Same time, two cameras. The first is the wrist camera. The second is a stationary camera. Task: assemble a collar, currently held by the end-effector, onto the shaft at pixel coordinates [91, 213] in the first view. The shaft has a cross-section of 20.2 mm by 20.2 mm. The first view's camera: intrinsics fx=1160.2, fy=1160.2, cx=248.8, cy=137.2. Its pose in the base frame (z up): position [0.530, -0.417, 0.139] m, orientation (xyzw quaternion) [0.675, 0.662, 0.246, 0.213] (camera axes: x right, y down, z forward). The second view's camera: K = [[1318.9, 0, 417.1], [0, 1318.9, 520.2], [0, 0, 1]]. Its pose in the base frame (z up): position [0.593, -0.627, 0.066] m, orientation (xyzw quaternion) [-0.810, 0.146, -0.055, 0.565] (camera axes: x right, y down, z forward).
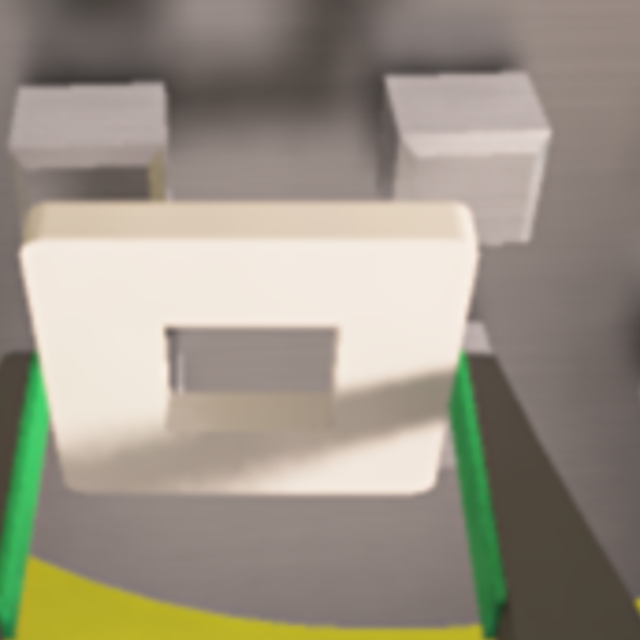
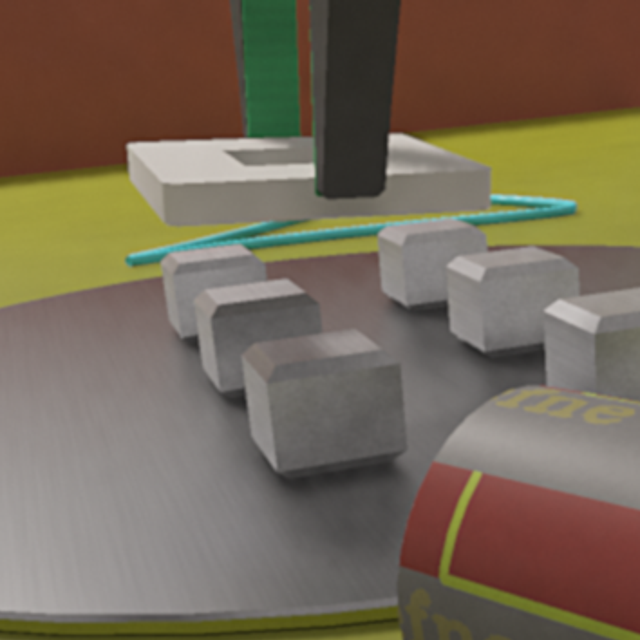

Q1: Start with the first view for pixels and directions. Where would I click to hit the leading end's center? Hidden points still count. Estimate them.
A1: (249, 341)

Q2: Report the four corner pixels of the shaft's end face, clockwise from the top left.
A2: (24, 168), (148, 164), (155, 254), (38, 258)

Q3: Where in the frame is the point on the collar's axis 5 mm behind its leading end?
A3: (249, 374)

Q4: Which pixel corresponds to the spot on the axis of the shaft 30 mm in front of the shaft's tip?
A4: (76, 386)

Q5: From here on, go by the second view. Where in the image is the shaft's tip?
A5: (317, 346)

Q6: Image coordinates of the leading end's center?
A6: (299, 193)

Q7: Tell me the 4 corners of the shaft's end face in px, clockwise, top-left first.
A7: (254, 343), (354, 328), (382, 349), (275, 365)

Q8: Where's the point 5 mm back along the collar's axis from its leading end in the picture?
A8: (298, 162)

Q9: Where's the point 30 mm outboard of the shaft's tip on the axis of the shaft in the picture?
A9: (295, 143)

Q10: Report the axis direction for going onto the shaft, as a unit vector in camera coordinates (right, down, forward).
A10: [0.08, 0.93, 0.36]

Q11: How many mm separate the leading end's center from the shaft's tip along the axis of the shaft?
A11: 20.4 mm

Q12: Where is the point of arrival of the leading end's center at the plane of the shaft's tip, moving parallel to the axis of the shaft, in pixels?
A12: (312, 318)

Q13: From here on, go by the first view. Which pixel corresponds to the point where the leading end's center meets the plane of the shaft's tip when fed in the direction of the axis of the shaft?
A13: (241, 230)

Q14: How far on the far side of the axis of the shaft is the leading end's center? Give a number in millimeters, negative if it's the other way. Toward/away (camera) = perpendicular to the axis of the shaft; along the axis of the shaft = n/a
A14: 3.0

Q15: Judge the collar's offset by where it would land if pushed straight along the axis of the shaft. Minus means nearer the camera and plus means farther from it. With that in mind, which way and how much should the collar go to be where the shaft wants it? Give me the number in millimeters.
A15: -3.0 mm

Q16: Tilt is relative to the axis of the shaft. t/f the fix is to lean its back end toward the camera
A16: true

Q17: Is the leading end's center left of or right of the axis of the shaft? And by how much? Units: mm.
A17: Right, 20.5 mm

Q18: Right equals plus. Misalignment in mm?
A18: 20.5 mm

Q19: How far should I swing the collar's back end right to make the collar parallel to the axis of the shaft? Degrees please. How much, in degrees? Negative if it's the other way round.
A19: 3

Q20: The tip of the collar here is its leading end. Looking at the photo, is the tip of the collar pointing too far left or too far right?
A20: It's pointing too far right.
